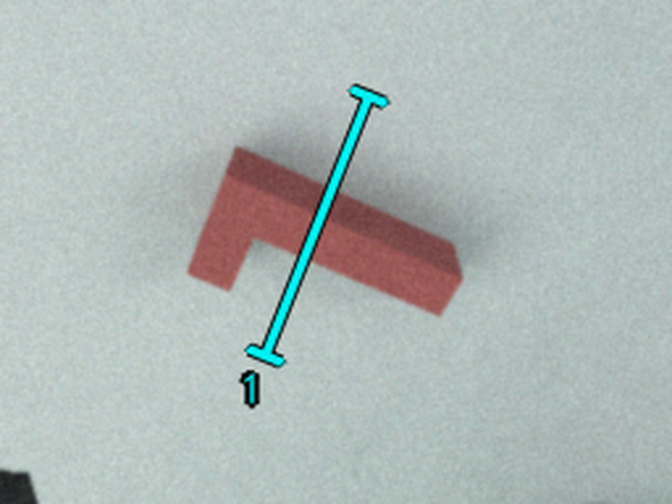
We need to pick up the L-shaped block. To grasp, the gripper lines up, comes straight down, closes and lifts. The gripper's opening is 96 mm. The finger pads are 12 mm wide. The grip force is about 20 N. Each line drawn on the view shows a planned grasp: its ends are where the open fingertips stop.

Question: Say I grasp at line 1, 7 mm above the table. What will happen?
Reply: It's held firmly, and lifts cleanly.
